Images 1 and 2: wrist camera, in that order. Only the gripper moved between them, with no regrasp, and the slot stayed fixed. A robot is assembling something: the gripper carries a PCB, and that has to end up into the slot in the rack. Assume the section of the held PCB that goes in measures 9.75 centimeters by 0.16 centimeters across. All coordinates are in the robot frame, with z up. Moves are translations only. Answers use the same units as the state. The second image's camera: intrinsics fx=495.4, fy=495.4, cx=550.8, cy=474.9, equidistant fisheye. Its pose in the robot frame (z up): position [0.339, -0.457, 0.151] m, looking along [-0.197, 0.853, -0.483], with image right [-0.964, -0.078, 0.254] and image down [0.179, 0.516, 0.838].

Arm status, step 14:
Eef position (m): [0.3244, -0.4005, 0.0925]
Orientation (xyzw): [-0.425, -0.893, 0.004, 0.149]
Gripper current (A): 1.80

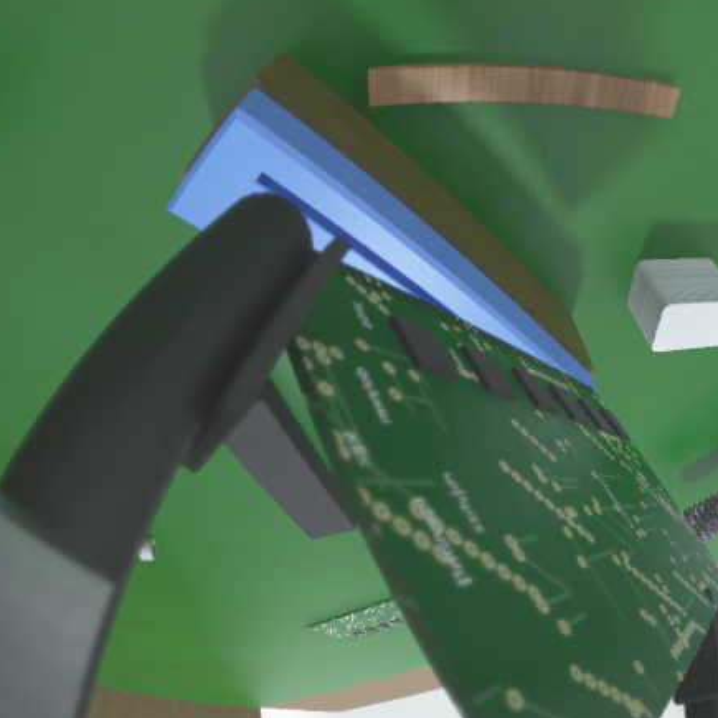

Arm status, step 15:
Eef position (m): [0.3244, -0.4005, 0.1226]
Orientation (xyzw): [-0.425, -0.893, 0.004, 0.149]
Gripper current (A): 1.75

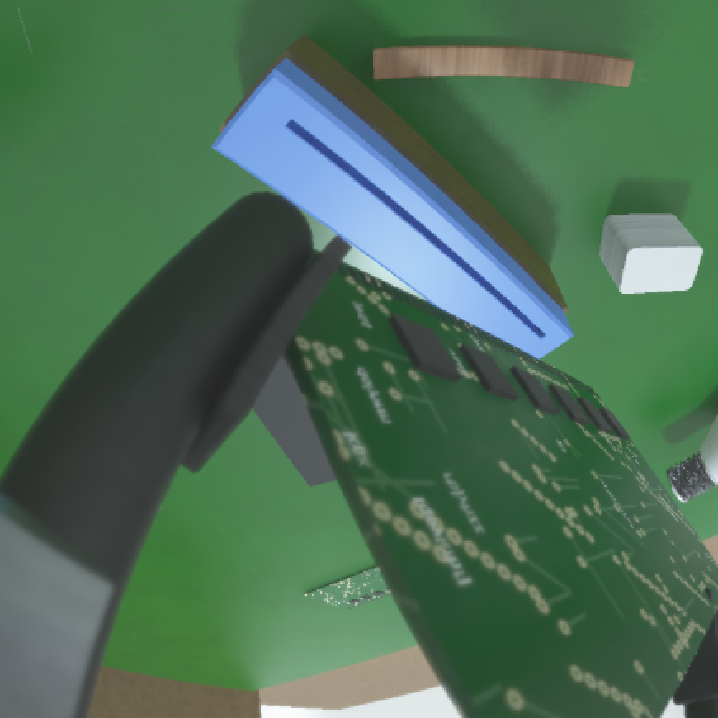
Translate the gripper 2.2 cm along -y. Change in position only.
[0.0000, -0.0220, 0.0000]
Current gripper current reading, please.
1.75 A
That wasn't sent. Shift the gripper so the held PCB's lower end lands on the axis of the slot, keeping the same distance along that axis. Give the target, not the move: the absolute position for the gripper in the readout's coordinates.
[0.3301, -0.3931, 0.1226]
